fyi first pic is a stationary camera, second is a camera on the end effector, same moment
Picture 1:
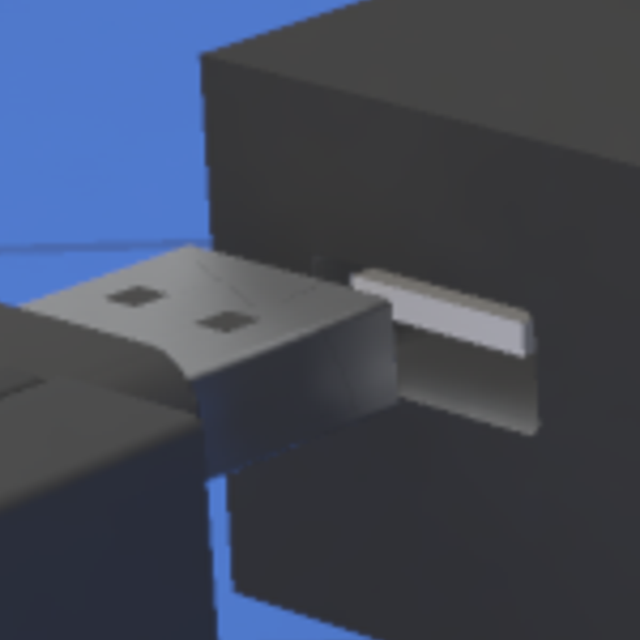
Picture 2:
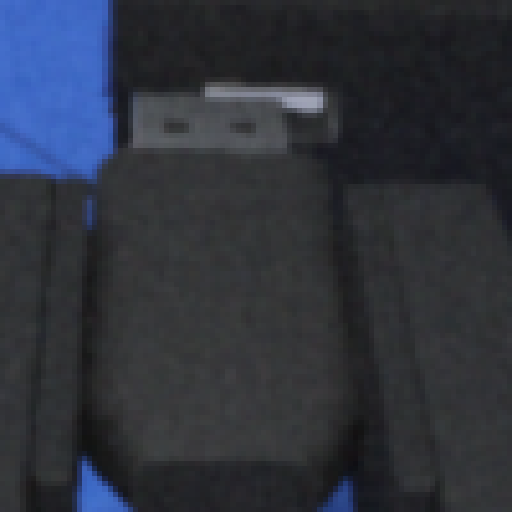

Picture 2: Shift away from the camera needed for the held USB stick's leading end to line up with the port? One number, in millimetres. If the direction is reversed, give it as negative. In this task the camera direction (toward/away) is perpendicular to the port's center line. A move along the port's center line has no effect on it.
1.2

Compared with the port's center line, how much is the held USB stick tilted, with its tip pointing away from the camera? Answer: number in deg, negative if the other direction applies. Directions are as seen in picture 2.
0

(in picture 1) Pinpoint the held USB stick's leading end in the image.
(294, 323)

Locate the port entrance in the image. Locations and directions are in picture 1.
(423, 343)

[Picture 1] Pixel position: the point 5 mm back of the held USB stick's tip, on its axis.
(199, 359)

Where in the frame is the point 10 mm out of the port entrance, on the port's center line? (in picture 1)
(232, 416)

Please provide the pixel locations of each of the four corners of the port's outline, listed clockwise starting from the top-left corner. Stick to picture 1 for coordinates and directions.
(310, 251), (533, 313), (539, 437), (318, 372)

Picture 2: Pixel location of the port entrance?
(263, 114)

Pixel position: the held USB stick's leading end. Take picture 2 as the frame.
(207, 119)

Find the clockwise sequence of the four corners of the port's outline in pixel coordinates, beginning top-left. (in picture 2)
(188, 83), (342, 89), (336, 144), (185, 138)

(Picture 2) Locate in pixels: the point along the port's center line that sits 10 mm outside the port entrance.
(269, 173)

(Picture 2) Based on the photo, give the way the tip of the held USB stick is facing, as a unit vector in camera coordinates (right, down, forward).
[-0.03, -0.42, 0.91]

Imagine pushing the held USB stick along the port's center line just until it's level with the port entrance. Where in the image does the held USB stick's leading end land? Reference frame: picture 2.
(206, 106)

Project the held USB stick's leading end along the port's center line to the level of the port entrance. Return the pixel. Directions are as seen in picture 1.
(340, 306)

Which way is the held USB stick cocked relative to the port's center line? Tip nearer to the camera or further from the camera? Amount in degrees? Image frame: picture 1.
0°

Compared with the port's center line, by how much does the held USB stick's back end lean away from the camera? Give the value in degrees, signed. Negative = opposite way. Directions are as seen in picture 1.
0

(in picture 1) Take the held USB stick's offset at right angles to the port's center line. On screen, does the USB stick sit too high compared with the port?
Yes
